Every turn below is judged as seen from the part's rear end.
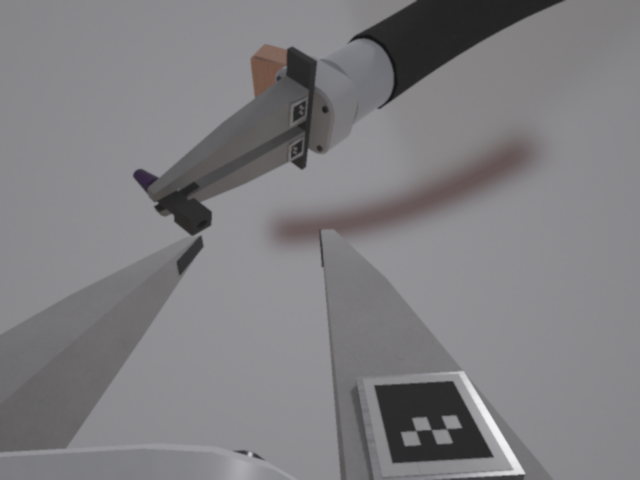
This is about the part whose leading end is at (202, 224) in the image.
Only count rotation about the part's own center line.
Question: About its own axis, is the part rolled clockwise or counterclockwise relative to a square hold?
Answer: Counterclockwise

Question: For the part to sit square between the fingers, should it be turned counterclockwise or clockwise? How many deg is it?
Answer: Clockwise, 14.2°
